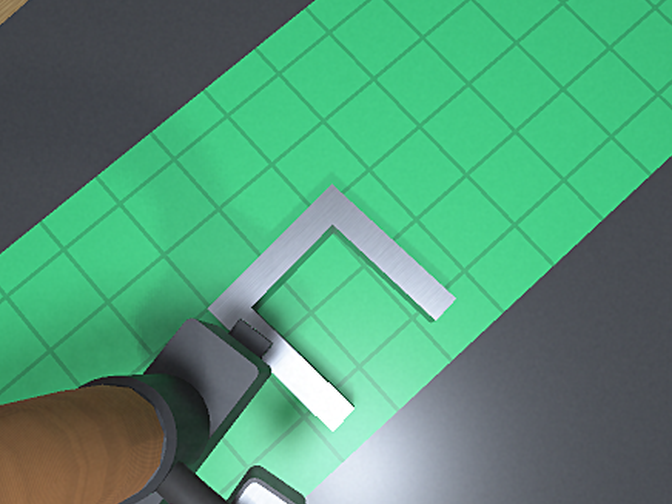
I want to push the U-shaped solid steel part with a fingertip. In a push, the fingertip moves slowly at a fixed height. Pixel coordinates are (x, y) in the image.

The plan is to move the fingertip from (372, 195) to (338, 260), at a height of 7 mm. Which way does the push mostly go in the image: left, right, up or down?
down

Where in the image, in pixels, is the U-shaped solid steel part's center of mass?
(320, 293)

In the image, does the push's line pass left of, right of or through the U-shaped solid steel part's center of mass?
Through it

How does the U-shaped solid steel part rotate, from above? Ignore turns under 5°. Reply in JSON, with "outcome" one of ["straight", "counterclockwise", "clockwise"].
{"outcome": "straight"}
